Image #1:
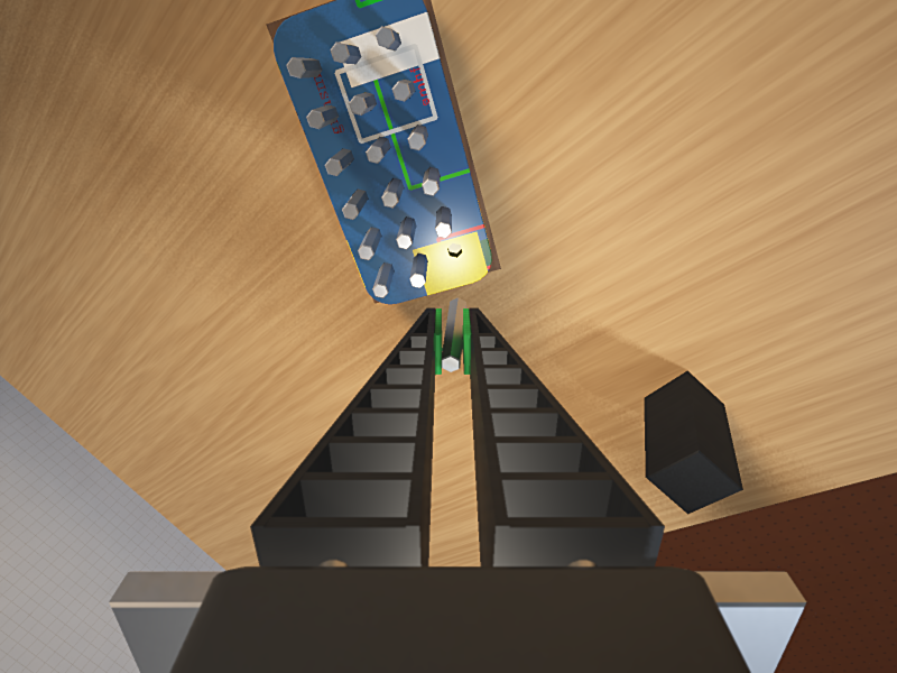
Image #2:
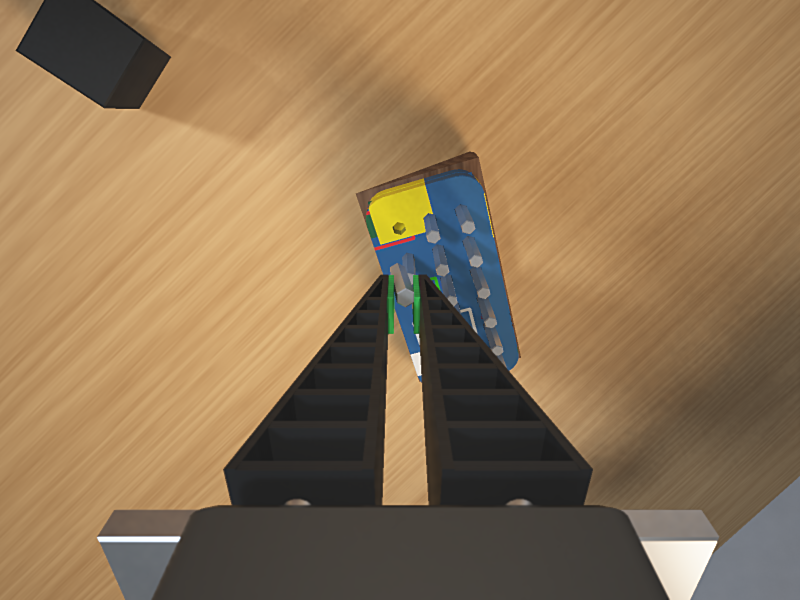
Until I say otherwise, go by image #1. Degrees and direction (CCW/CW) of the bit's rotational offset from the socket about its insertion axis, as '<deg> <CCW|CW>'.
16 CW
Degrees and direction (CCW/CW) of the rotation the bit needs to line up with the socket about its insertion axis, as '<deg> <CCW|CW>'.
16 CCW
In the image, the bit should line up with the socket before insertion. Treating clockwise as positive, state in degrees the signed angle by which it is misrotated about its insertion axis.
+16°
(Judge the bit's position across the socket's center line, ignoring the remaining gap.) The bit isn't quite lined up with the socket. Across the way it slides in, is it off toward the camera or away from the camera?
away
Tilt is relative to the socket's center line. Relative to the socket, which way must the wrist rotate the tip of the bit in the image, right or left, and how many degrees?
Left, 5 degrees
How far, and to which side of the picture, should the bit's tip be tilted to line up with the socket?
5° to the left
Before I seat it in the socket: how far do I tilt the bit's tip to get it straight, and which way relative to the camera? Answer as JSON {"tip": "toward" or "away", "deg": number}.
{"tip": "away", "deg": 8}
